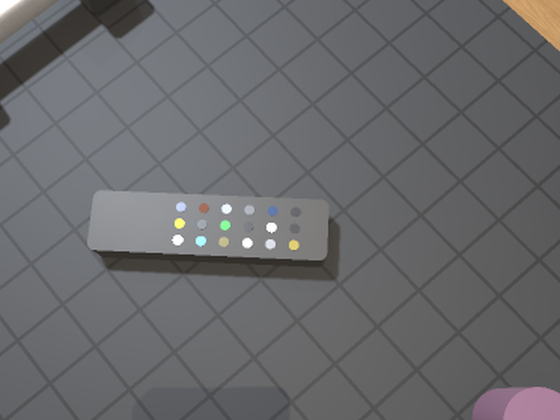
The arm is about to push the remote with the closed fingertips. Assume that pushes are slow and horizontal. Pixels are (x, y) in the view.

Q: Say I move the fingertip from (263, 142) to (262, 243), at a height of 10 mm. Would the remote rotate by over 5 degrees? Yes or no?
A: Yes
